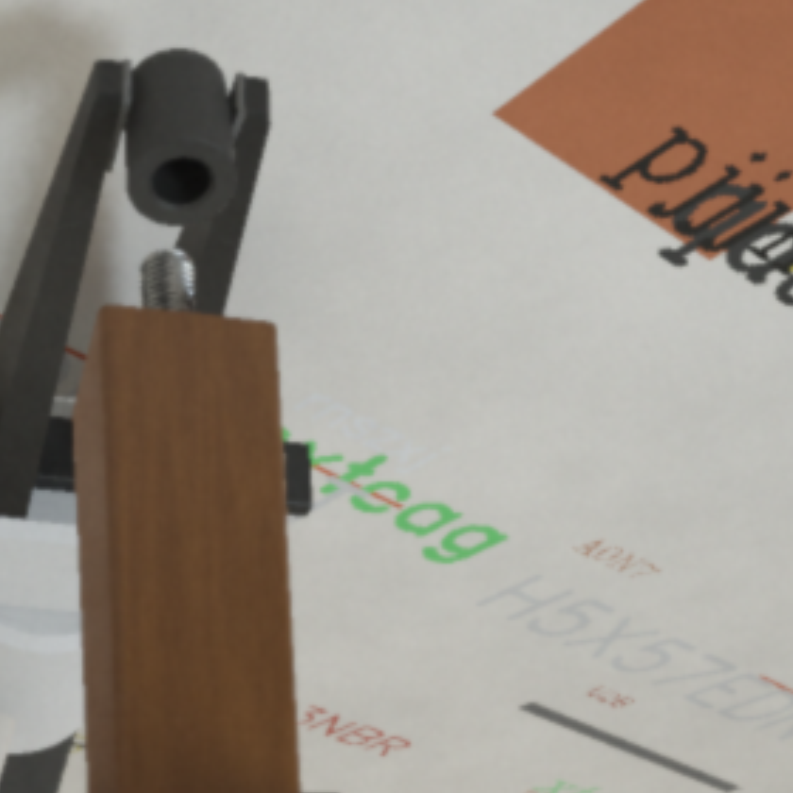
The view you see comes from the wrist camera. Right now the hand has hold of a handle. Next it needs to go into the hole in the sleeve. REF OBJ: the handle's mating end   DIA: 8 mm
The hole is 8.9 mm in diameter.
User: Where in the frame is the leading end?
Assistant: [166, 267]
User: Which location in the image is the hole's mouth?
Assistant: [181, 184]
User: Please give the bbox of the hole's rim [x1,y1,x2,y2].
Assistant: [152, 160, 210, 207]
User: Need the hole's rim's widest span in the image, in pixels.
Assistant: 59 px
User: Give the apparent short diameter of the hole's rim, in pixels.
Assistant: 47 px
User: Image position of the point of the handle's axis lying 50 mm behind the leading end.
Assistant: [178, 545]
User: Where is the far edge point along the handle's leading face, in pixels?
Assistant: [167, 285]
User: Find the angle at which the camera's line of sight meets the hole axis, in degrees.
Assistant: 37.2 degrees
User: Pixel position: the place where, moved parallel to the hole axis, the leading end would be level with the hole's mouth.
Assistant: [161, 198]
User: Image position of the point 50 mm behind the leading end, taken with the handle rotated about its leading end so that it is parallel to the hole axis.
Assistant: [182, 527]
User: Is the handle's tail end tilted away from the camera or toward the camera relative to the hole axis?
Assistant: away
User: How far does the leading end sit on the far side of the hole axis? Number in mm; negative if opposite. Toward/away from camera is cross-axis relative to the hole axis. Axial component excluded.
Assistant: 2
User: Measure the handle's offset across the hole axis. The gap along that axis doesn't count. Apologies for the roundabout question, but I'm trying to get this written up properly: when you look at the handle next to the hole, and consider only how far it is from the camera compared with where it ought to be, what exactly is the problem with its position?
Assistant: It's too far from the camera
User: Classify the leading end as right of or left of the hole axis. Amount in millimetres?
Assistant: left, 3 mm
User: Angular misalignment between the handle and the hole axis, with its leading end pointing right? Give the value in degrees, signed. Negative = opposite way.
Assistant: 0.8
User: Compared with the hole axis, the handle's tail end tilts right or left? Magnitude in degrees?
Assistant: left, 0.8 degrees
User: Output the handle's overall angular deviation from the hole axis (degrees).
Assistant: 4.5 degrees
